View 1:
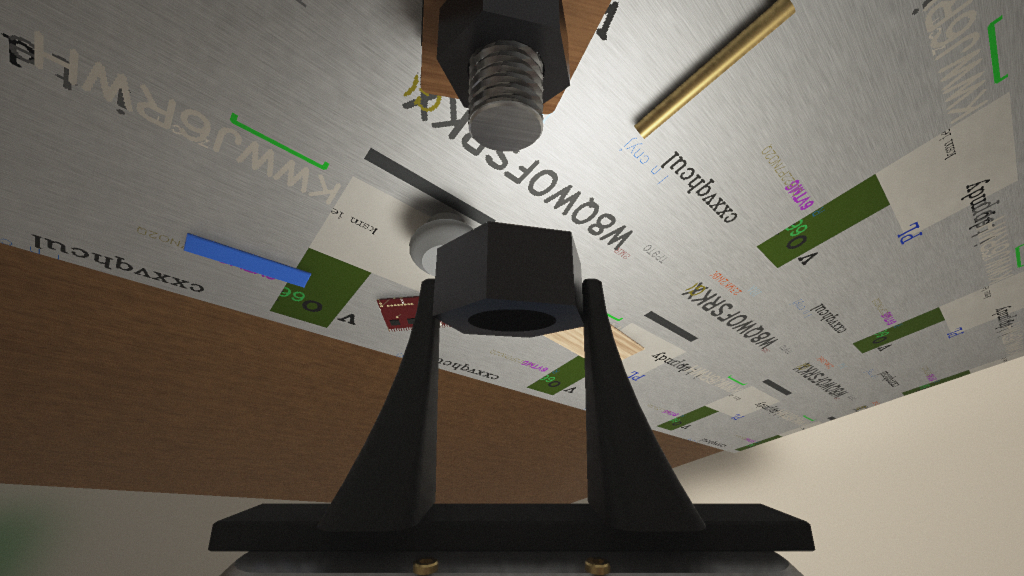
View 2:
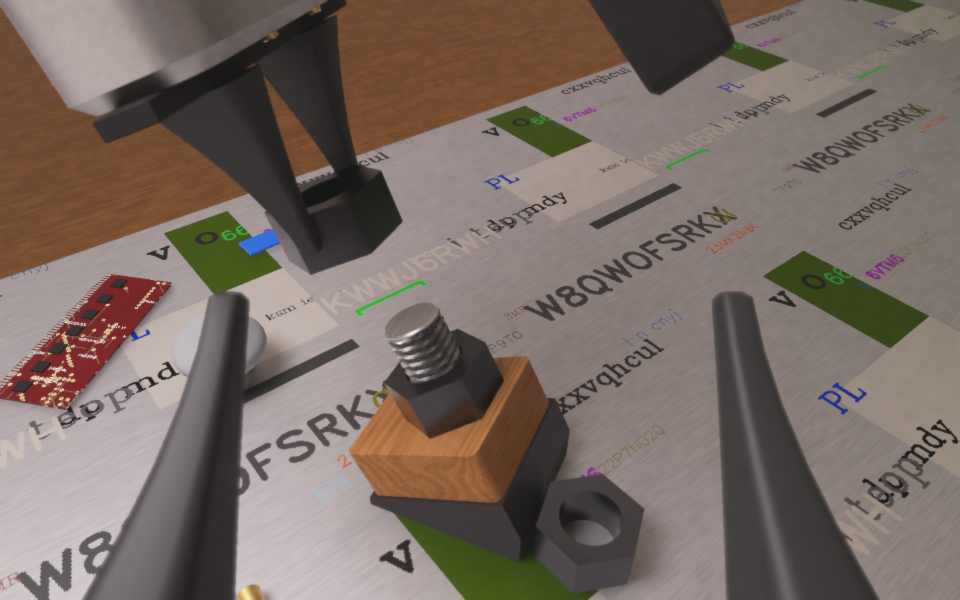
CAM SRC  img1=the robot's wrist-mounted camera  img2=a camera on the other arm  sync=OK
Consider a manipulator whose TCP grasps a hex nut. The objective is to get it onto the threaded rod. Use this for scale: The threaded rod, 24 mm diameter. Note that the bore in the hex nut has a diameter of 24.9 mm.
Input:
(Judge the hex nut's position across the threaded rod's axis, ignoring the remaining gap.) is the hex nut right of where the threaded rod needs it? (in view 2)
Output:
no
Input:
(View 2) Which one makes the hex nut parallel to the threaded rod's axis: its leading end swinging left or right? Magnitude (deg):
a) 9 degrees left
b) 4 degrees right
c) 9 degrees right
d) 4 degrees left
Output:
b
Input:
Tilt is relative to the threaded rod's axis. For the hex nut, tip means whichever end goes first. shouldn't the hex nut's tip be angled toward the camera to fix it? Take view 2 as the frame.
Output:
yes
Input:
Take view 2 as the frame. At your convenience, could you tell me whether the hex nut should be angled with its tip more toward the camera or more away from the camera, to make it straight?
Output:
Toward
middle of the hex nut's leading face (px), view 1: [512, 255]
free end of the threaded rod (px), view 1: [505, 130]
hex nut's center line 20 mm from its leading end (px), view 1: [512, 320]
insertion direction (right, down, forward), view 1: [0.00, -0.96, 0.26]
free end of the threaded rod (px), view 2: [410, 319]
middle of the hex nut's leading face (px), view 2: [346, 242]
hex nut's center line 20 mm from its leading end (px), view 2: [322, 192]
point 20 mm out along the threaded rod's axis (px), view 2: [386, 276]
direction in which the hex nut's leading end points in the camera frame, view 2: [0.32, 0.82, 0.47]
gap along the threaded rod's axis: 38 mm
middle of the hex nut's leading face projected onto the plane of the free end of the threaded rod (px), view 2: [393, 326]
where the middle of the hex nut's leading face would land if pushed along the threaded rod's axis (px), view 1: [512, 144]
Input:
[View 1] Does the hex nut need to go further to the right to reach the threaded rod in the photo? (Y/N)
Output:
N
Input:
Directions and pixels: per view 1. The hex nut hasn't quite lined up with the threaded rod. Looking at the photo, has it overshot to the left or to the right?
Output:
It has overshot to the right.
